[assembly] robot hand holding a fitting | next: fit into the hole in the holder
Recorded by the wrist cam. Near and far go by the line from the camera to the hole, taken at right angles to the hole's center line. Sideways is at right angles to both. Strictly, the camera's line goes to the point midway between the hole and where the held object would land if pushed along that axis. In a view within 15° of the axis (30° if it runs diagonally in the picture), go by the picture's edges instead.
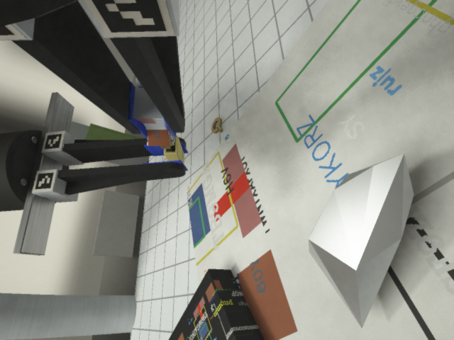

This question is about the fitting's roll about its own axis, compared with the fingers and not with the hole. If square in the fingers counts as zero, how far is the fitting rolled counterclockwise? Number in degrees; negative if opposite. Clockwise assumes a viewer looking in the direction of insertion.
0

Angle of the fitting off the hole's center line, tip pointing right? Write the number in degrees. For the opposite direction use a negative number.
-2

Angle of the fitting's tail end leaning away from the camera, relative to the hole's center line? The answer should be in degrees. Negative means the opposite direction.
-4

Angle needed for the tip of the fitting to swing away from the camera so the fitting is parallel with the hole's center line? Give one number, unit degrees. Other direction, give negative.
-4

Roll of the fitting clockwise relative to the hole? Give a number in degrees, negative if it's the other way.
0
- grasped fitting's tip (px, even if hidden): x=166, y=141
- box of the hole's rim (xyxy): [165, 137, 175, 152]
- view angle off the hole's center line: 29°
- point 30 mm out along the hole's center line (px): x=161, y=121
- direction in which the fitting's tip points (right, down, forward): [-0.06, 0.33, 0.94]
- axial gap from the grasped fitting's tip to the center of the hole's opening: 5.8 mm
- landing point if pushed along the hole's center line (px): x=168, y=145
